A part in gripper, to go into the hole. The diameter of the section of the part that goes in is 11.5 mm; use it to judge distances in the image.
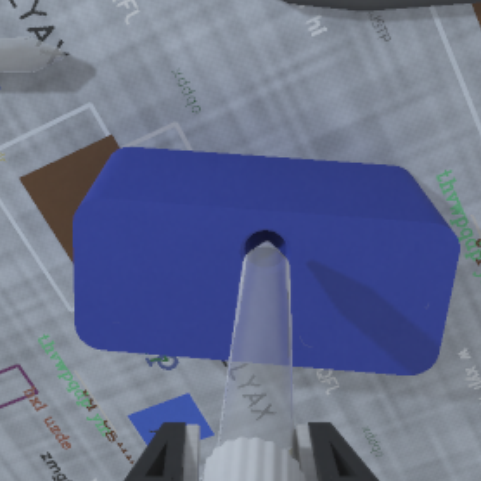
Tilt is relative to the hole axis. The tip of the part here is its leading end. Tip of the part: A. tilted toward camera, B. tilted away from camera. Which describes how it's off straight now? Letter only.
B

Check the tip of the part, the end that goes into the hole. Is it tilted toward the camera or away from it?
Away from it

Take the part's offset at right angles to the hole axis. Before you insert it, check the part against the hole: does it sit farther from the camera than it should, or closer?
Closer

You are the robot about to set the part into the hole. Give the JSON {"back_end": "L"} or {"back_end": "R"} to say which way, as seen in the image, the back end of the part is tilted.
{"back_end": "L"}
